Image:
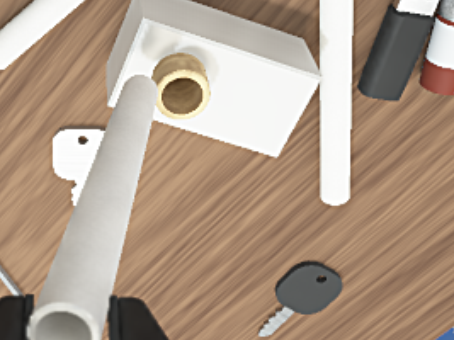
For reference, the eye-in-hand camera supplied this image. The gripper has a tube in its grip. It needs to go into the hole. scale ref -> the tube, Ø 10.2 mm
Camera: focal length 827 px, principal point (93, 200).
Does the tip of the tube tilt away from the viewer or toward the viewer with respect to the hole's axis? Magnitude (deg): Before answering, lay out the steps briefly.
Tip at (139, 92)
50 mm back along its center line: (121, 150)
If it were straight, that would be at (150, 196)
The difference has a component of 44.9 px toward the viewer
At about 3.68 px/mm, that's 44.9 / 3.68 = 12.2 mm
Its rear end leans asin(12.2 / 50) = 14° that way, so its tip points away from the viewer
Final answer: away, 14 degrees
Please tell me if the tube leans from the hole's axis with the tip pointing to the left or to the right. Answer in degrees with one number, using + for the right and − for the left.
5
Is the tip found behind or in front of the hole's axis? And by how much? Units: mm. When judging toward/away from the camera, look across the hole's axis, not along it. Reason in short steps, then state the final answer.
Tip at (139, 92), hole at (182, 96)
Gap along the axis ≈ 8.7 mm
Pushed straight in, it lands at (138, 78)
Its miss has a component of 25.0 px toward the viewer
Scale that way ≈ 3.07 px/mm
Offset = 25.0 / 3.07 = 8.1 mm
Final answer: in front, 8.1 mm
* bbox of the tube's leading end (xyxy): [121, 74, 158, 110]
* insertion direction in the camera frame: [0.00, -0.58, 0.81]
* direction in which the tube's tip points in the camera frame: [0.13, -0.38, 0.92]
